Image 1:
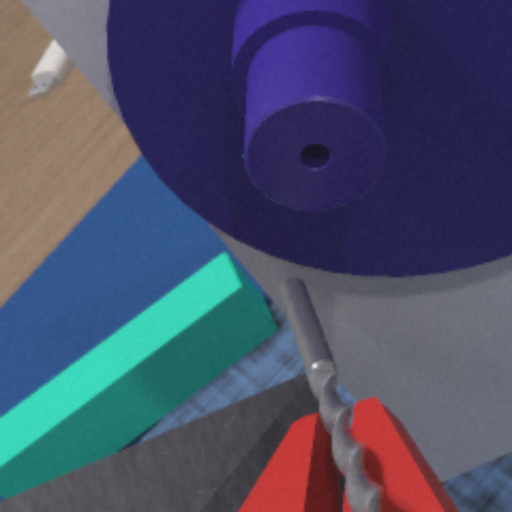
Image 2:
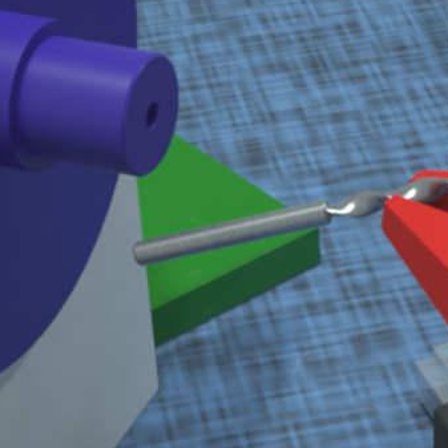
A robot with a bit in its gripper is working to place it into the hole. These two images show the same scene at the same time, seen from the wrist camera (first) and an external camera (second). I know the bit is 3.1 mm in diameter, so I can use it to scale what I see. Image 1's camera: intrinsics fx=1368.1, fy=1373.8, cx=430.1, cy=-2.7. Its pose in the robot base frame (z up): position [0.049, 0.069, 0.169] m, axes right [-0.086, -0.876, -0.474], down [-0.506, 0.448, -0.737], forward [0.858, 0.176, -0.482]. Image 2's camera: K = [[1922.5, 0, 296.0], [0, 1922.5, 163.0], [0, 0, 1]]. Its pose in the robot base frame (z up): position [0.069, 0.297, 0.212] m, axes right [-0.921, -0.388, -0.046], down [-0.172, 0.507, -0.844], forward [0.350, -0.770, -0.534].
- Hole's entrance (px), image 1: (315, 157)
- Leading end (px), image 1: (292, 288)
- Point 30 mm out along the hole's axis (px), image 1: (320, 354)
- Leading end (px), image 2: (136, 254)
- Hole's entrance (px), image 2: (152, 115)
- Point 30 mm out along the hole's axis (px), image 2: (375, 156)
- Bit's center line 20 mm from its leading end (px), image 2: (288, 220)
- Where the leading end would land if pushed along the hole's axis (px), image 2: (122, 251)
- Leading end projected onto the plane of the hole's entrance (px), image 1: (292, 276)

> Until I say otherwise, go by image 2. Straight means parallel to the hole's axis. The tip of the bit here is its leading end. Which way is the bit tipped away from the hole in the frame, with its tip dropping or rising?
dropping

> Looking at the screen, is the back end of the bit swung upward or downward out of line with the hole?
upward

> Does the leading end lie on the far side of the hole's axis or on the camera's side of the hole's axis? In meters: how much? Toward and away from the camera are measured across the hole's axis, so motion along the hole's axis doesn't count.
0.0011 m to the camera's side

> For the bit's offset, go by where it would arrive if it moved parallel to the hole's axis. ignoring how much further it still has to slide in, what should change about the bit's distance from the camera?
make it farther

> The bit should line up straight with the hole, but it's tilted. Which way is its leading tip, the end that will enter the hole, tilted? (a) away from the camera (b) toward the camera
b

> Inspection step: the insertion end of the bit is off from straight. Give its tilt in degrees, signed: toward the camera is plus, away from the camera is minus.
5°

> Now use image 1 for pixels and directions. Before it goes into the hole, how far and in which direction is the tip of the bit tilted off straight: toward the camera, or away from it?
23° away from the camera
